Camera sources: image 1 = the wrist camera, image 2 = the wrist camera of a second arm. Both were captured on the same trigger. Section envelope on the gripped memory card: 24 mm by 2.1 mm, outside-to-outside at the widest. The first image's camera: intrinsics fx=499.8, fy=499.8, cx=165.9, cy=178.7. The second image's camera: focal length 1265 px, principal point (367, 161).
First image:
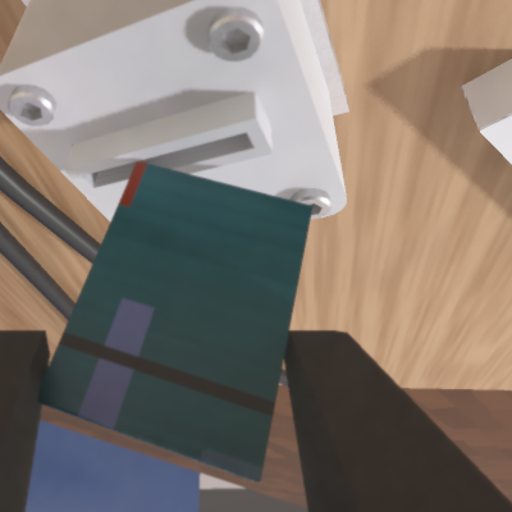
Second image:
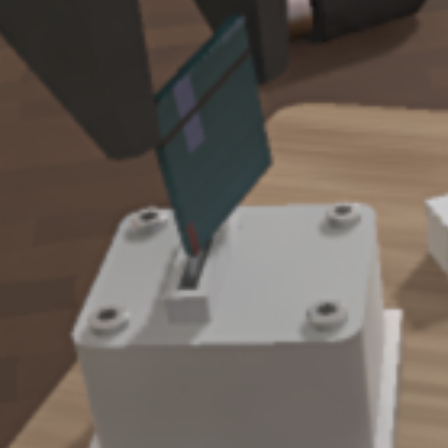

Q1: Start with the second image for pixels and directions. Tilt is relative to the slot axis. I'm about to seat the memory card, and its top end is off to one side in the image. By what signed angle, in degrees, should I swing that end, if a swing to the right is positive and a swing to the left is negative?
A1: 4°

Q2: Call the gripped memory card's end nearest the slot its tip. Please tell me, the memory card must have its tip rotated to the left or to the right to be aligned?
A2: To the left.

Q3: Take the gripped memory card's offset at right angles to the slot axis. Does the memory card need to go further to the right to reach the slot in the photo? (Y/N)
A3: N

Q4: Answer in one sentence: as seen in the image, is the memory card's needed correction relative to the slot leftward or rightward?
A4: Its needed correction is leftward.

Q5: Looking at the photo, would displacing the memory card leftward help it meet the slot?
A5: Yes

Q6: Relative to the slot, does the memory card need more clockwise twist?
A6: No.

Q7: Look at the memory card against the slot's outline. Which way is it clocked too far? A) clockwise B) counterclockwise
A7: A

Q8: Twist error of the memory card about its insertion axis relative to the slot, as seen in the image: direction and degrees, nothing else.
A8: clockwise 26°

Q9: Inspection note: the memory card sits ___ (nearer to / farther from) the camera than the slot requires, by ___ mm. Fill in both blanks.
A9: Farther from, 5.7 mm

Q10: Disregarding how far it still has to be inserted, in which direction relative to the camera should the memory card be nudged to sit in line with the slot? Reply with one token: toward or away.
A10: toward

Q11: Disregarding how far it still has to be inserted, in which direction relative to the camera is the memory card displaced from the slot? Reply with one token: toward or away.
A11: away

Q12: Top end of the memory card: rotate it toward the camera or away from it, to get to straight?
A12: Away

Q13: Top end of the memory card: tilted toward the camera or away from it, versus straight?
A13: Toward
